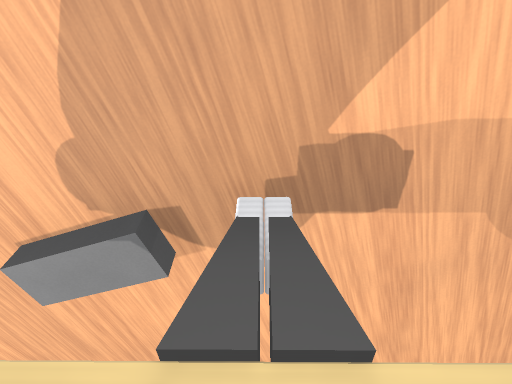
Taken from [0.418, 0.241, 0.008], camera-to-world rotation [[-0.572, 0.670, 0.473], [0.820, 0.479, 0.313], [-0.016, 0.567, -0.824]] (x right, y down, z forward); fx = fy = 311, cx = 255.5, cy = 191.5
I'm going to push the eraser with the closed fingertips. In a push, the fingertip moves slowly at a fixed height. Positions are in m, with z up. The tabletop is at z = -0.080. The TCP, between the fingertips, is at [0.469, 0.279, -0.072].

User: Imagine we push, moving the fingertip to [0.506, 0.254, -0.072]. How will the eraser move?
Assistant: It slides along with almost no turn.

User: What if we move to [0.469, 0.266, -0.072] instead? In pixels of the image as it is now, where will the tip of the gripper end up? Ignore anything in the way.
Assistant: [232, 196]
